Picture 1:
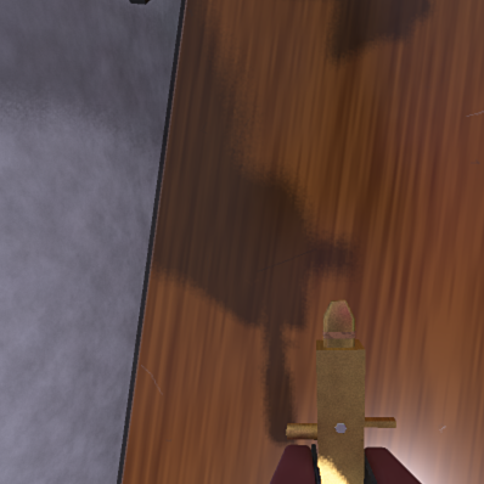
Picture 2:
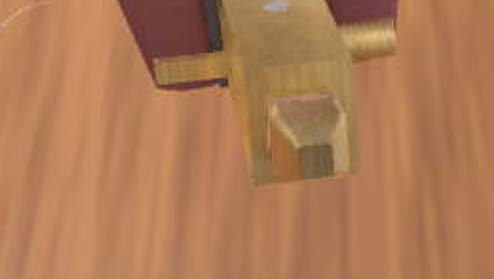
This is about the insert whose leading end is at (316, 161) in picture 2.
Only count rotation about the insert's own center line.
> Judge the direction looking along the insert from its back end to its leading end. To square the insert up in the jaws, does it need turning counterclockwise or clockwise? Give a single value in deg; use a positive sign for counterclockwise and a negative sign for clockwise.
-4.5
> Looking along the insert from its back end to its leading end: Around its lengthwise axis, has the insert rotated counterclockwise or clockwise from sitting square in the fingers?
counterclockwise
